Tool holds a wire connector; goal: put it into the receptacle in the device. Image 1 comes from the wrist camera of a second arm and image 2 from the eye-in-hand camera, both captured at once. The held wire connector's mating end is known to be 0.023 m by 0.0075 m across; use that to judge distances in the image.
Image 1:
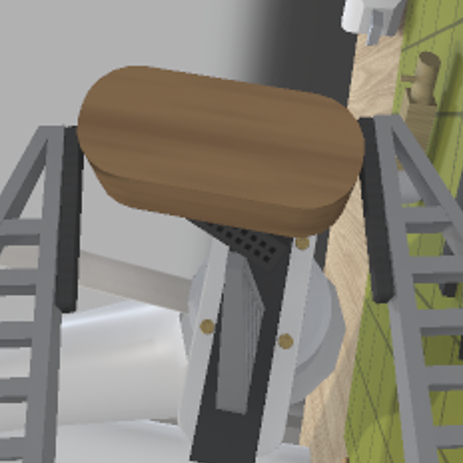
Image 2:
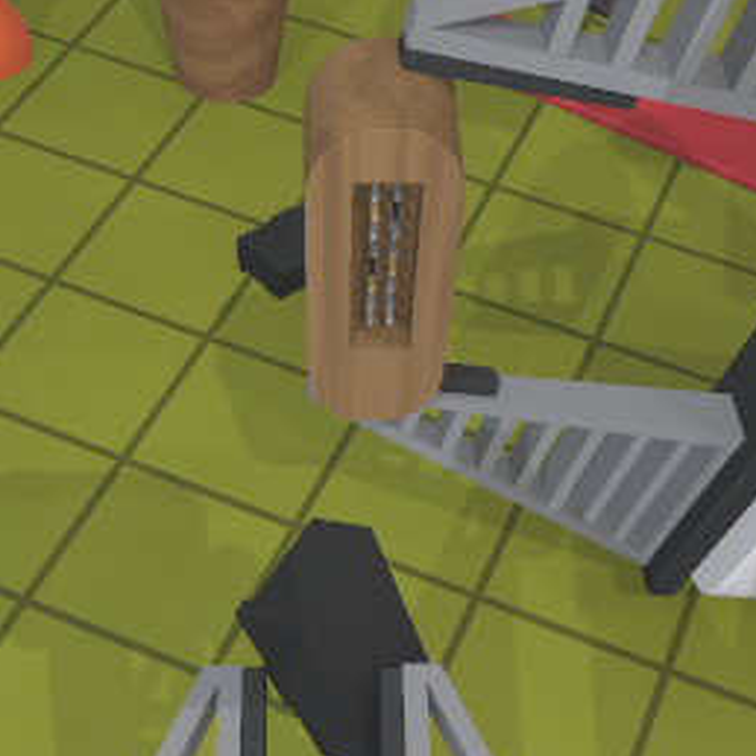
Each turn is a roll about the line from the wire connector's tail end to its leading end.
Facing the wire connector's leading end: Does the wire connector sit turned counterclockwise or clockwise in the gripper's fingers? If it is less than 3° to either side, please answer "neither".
Clockwise
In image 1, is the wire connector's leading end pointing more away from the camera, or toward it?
Toward
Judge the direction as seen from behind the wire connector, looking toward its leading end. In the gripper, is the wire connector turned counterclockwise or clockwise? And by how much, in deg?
23.9° counterclockwise
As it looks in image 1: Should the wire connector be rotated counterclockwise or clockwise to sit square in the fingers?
Counterclockwise
